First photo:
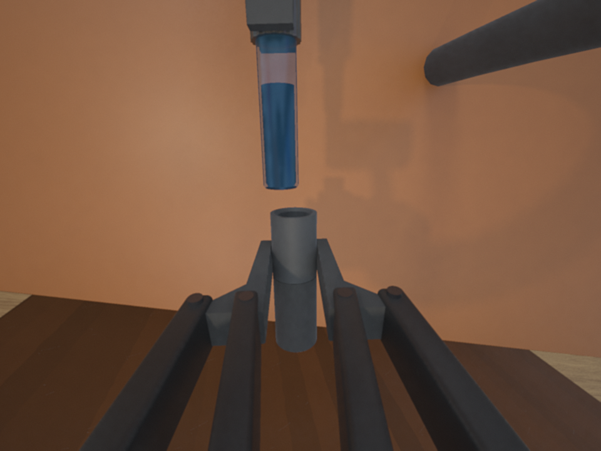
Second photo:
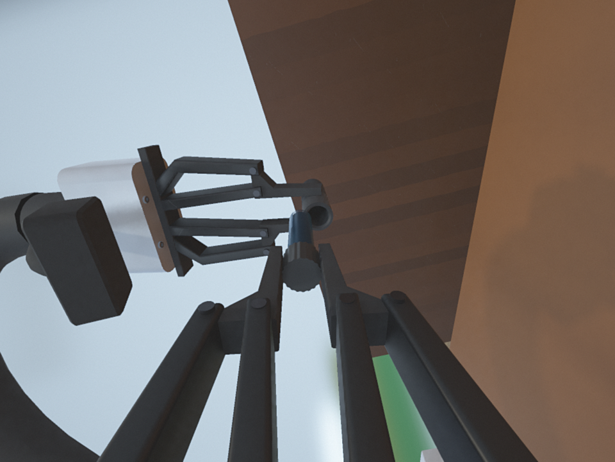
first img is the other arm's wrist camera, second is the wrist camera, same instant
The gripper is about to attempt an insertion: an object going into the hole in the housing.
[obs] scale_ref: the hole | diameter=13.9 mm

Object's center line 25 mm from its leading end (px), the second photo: (300, 237)
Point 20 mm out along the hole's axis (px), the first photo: (292, 163)
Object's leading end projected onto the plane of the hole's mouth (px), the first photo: (282, 219)
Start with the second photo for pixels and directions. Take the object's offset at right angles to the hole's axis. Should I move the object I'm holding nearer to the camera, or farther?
I should move it farther.
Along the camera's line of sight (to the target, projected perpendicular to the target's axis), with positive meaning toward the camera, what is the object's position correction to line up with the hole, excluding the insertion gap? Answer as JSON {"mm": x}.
{"mm": -4.7}
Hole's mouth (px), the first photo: (293, 212)
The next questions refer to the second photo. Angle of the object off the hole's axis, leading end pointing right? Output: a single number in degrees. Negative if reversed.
+1
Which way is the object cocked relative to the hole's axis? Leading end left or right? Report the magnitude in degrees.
1° right
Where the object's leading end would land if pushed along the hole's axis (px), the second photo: (300, 212)
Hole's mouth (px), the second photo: (318, 216)
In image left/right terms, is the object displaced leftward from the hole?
Yes
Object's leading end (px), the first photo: (281, 187)
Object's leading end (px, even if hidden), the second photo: (300, 219)
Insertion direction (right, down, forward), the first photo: [0.02, 0.96, 0.28]
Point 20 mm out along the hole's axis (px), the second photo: (320, 229)
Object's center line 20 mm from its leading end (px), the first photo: (279, 129)
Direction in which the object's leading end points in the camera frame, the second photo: [-0.03, -0.41, 0.91]
